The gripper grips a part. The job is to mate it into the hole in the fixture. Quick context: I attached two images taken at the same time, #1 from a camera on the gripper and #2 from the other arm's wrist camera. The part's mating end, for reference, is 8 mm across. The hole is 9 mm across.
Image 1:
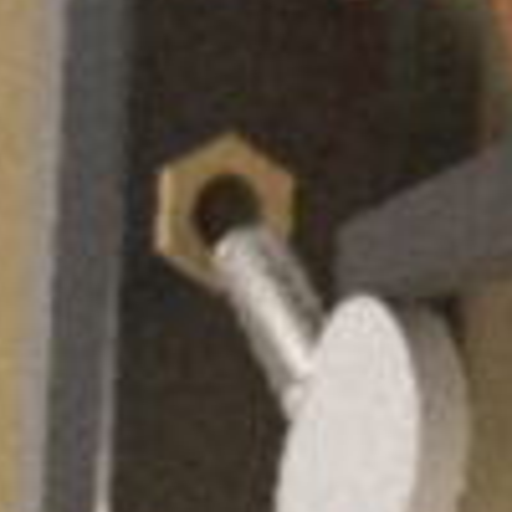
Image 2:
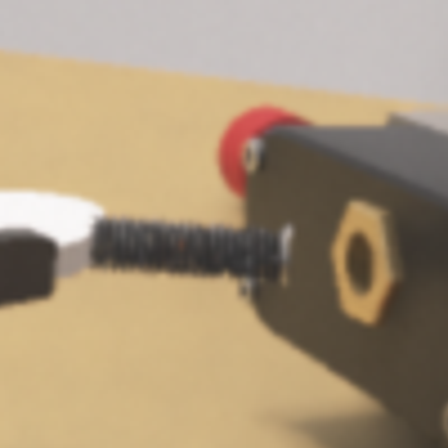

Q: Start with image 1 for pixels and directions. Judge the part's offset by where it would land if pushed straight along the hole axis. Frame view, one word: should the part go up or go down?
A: up
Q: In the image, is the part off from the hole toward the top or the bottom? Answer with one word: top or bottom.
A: bottom
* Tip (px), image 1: (250, 255)
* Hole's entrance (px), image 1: (228, 213)
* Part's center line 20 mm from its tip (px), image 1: (307, 364)
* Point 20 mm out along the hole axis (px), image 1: (298, 222)
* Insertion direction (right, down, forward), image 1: [-0.32, -0.18, 0.93]
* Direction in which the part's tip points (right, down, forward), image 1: [-0.25, -0.63, 0.74]
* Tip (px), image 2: (289, 257)
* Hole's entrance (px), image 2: (359, 264)
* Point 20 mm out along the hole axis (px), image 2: (220, 271)
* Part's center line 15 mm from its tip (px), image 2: (175, 248)
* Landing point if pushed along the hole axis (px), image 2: (346, 254)
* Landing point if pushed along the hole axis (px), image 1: (222, 249)
